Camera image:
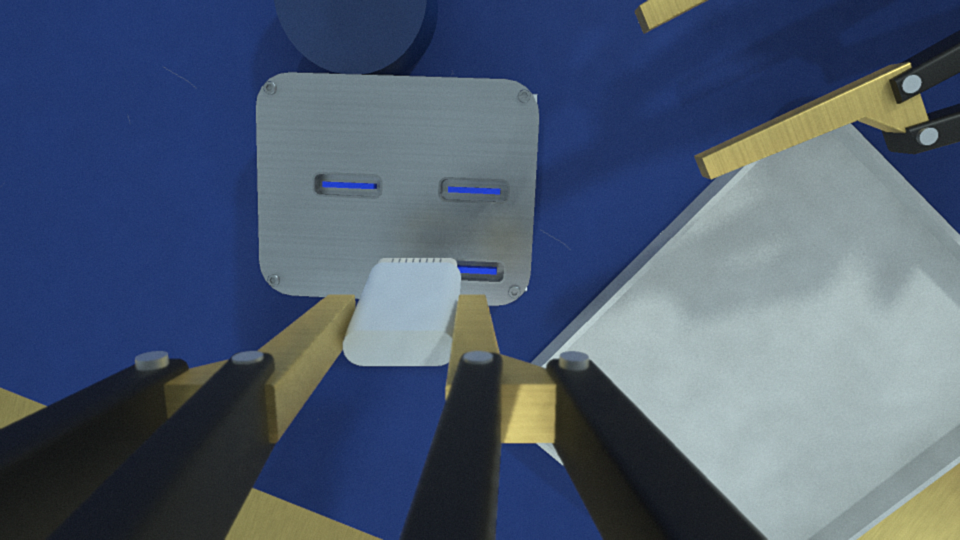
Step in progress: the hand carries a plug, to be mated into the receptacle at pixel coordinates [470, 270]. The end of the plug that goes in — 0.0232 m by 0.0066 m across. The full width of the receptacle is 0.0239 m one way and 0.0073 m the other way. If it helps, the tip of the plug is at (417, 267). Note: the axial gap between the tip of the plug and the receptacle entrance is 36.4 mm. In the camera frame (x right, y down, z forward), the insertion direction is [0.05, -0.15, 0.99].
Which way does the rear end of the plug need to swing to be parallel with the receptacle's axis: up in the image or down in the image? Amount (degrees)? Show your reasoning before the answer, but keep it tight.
Tip at (417, 267)
30 mm back along its center line: (406, 318)
If it were straight, that would be at (398, 286)
The difference has a component of 33.2 px down in the image
At about 3.96 px/mm, that's 33.2 / 3.96 = 8.4 mm
Its rear end leans asin(8.4 / 30) = 16° that way, so its tip points up in the image
Answer: up, 16 degrees
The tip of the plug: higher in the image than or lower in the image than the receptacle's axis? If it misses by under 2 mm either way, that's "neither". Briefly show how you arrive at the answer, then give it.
Tip at (417, 267), receptacle at (470, 270)
Gap along the axis ≈ 36.4 mm
Pushed straight in, it lands at (434, 252)
Its miss has a component of 18.0 px up in the image
Scale that way ≈ 2.74 px/mm
Offset = 18.0 / 2.74 = 6.6 mm
Answer: higher
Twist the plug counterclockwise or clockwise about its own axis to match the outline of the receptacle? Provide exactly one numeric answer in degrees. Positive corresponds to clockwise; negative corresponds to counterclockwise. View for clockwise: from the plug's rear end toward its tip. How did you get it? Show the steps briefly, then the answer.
Across its tip, its midline runs from (378, 267) to (456, 267)
Matched to the receptacle, that would run from (378, 266) to (456, 269)
So it's rolled about 2° counterclockwise
Answer: +2
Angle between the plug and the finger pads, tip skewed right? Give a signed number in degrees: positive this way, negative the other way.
0
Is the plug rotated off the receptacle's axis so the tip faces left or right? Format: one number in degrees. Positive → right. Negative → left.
-3
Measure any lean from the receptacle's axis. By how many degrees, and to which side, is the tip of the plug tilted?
3° to the left
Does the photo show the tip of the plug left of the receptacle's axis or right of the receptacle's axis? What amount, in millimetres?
left, 13.3 mm
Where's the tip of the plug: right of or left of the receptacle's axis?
left
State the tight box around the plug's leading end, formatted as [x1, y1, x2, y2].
[377, 257, 457, 277]
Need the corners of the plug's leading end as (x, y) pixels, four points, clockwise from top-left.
(377, 257), (456, 257), (457, 277), (379, 277)
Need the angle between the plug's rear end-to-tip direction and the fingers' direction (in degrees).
14 degrees
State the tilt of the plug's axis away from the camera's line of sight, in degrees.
26 degrees
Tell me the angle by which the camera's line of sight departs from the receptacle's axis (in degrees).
10 degrees
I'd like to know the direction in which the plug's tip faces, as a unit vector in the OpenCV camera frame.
[0.00, -0.42, 0.91]
